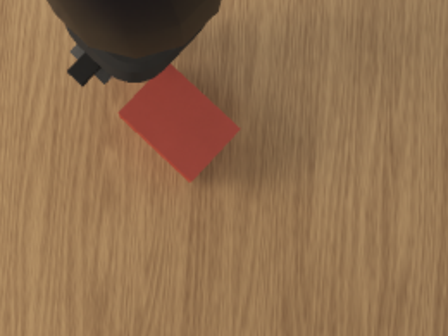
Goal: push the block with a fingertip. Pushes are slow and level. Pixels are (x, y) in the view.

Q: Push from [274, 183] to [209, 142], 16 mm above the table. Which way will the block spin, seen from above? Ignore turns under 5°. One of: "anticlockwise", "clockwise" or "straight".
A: straight

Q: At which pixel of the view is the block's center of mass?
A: [178, 122]
